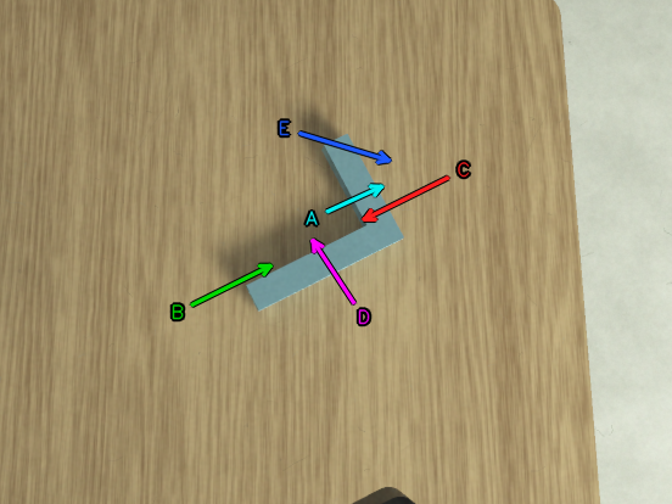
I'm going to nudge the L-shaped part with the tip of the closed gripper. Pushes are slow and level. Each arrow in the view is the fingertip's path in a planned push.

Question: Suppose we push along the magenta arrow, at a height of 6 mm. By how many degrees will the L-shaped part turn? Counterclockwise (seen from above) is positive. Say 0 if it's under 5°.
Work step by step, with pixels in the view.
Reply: The push goes from [353, 302] to [313, 240].
In the view, it goes mostly up.
The center of mass is at [335, 232].
The push's line passes left of the center of mass.
Pushing up, left of the center of mass, turns it clockwise.
Answer: -21
